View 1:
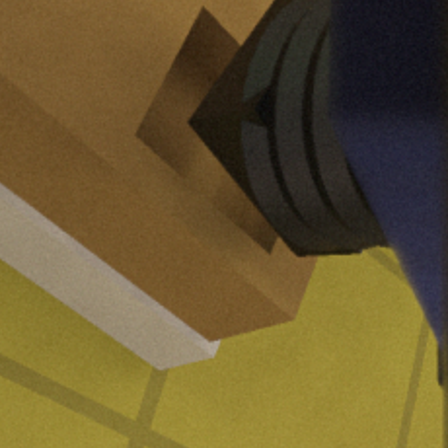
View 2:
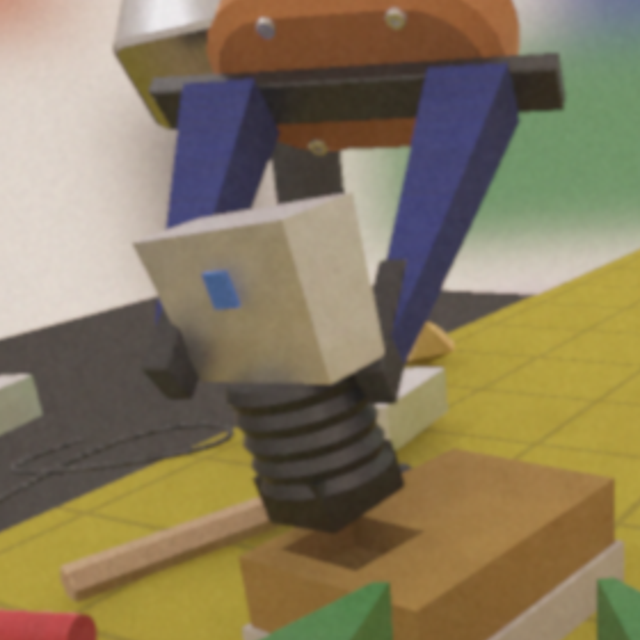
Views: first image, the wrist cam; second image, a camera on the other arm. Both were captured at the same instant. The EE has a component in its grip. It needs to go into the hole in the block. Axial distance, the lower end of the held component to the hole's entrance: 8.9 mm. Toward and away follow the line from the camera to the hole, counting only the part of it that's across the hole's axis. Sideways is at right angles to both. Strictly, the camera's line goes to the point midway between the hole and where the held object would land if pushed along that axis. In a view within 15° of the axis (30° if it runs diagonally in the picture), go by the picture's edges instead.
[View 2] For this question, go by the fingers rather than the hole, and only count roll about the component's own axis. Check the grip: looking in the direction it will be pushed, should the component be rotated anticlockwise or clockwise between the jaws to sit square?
It should be rotated anticlockwise between the jaws.

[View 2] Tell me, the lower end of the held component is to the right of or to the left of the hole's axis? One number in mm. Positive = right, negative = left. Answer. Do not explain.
-2

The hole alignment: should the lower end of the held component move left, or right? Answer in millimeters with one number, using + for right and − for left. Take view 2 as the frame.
+2

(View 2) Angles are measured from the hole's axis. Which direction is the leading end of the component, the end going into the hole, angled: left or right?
right

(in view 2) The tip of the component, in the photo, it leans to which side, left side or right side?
right

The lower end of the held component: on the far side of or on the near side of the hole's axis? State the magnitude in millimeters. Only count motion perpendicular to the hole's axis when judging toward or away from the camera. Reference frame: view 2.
1 mm to the far side
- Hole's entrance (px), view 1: (237, 132)
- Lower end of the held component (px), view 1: (281, 129)
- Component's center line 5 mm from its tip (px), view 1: (308, 125)
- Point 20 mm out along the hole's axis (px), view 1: (339, 85)
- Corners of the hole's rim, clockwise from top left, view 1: (202, 5), (321, 129), (270, 255), (134, 134)
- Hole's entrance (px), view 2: (353, 540)
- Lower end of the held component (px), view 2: (338, 506)
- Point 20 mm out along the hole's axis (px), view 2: (342, 462)
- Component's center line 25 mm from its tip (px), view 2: (303, 409)
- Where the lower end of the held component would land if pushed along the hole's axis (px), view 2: (343, 540)
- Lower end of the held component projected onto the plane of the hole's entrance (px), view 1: (237, 148)

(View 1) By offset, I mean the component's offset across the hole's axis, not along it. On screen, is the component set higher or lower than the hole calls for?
lower

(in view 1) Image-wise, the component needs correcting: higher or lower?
Higher

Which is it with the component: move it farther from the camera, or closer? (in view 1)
Move it farther from the camera, 1 mm.

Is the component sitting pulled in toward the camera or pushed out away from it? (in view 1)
Pulled in toward the camera, 1 mm.

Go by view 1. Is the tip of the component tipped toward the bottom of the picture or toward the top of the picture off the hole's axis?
Up

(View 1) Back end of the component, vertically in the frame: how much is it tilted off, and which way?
10.4°, down
